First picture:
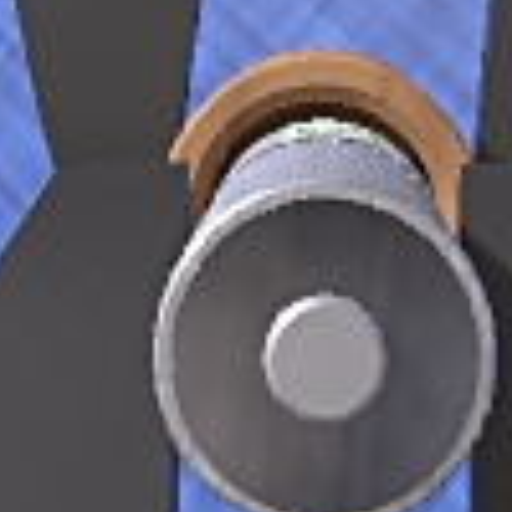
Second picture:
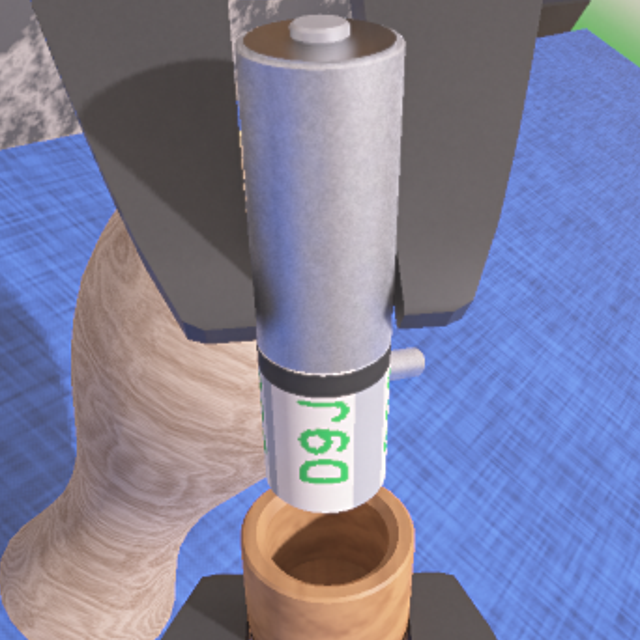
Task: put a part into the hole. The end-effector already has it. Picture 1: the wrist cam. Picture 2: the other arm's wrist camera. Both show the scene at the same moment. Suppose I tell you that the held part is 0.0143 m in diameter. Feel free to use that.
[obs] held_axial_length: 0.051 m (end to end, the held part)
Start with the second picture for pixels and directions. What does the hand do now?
It's lined up and straight, so guide it straight in.

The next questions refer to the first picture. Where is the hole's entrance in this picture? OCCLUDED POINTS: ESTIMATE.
(321, 221)

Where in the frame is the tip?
(323, 236)

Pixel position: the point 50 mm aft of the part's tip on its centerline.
(325, 356)

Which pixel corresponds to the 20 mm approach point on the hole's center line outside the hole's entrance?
(320, 254)

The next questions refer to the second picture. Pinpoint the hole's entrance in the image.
(327, 530)

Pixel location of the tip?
(325, 471)

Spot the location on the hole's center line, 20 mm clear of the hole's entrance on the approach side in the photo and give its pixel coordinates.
(326, 409)

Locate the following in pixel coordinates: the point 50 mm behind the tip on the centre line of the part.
(319, 37)

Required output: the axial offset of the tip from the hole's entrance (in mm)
10.4 mm

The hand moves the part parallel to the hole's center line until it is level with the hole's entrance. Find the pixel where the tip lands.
(326, 530)

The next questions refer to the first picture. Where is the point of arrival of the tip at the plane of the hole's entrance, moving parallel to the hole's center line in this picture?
(323, 220)

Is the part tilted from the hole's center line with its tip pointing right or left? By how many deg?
0°
